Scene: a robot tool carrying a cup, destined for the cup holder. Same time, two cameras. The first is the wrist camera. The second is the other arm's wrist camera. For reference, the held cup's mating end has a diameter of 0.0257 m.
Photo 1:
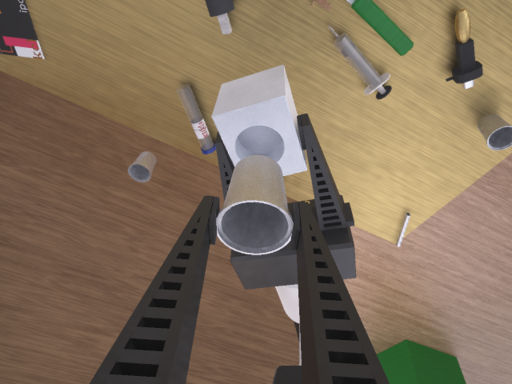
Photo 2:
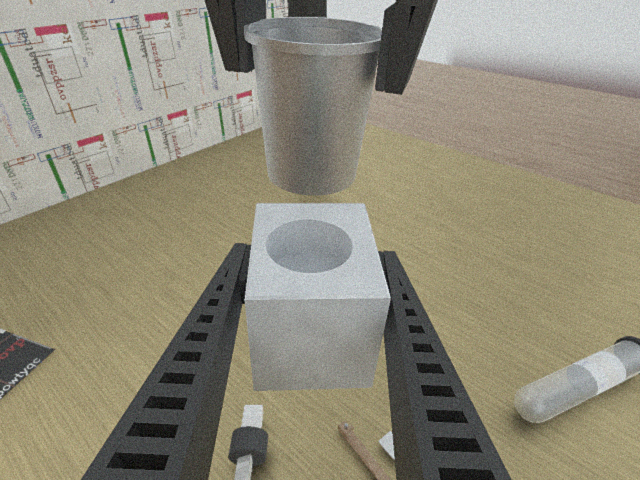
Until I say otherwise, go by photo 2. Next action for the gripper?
It's lined up and straight, so push it straight in.
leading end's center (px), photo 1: (257, 175)
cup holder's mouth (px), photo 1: (259, 147)
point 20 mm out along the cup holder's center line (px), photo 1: (258, 168)
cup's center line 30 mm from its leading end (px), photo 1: (255, 216)
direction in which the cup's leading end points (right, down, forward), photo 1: [0.04, -0.65, 0.76]
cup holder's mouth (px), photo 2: (309, 244)
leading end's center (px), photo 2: (311, 173)
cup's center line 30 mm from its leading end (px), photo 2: (315, 65)
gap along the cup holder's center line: 26 mm
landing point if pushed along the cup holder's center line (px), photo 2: (309, 244)
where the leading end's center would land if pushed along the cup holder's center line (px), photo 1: (259, 147)
